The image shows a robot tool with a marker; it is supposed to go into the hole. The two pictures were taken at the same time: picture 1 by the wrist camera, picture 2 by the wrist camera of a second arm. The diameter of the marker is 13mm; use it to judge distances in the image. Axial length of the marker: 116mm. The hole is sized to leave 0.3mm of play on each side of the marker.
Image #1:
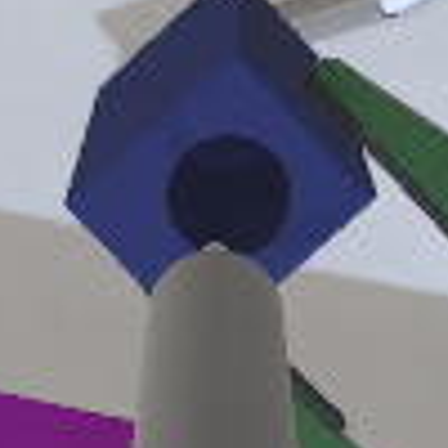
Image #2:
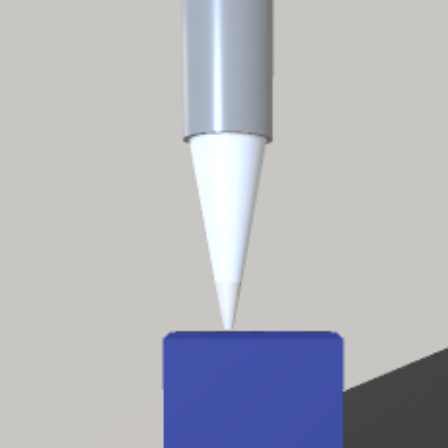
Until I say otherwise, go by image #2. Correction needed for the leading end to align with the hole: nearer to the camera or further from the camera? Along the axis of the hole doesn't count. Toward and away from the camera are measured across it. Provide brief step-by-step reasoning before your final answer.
Image #2: leading end at (228, 329), hole at (260, 331)
Image #1: leading end at (215, 246), hole at (229, 197)
Let g be the gap along the axis, d the offset away from image #2's camera, and s the offset to the right in image #2
s ≈ -4.7 mm
In image #2 it looks 0.3 mm out along the axis: 1.0 g + 0.01 d = 0.3
In image #1 it looks 5.3 mm out along the axis: 0.22 g - 0.73 d - 0.65 s = 5.3
Solving: g = 0.3 mm, d = -3.0 mm
Final answer: further
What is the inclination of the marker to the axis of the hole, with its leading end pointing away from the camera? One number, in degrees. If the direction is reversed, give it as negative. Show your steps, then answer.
If it were straight, the marker would be seen about 89° from end-on
It's seen about 89° from end-on
Its tail end leans 89 - 89 = 0°
Final answer: 0
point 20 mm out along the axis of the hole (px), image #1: (230, 242)
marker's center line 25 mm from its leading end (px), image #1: (215, 310)
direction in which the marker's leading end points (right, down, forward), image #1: [-0.02, -0.31, 0.95]
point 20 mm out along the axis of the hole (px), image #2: (260, 195)
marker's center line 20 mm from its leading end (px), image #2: (228, 190)
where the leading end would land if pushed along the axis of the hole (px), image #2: (228, 331)
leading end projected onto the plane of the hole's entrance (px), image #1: (215, 246)
